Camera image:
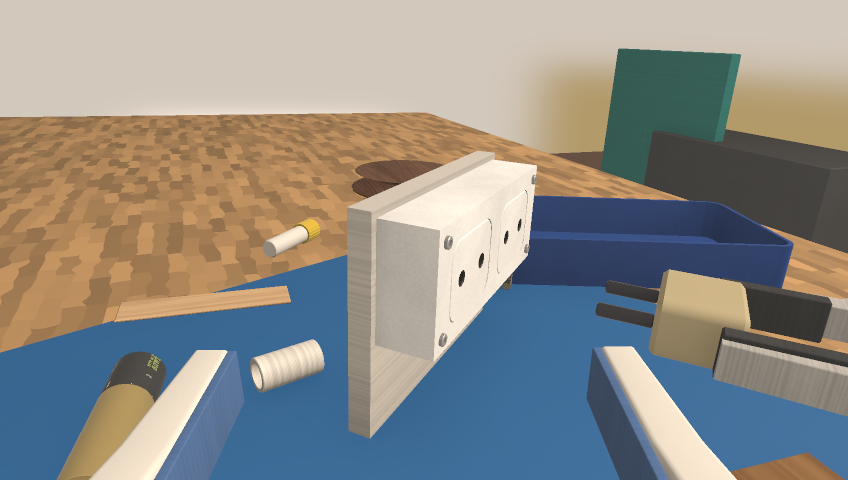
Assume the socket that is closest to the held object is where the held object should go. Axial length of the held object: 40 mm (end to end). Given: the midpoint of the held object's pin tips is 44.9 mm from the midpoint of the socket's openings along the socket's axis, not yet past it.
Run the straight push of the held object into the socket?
Yes. It's lined up and straight, so push it straight in.

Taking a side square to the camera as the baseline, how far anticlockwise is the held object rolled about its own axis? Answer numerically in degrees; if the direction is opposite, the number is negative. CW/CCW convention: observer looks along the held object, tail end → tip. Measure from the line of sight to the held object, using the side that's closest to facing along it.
24

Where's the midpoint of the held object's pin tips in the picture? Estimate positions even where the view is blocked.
[601, 297]

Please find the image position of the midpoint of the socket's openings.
[471, 269]

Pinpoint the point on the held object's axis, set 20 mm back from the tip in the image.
[668, 311]

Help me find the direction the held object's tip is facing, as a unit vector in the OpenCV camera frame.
[-0.90, -0.18, 0.39]

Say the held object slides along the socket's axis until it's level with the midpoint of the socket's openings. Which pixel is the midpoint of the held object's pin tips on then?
[471, 269]

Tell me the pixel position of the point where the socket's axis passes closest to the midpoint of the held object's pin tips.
[601, 297]
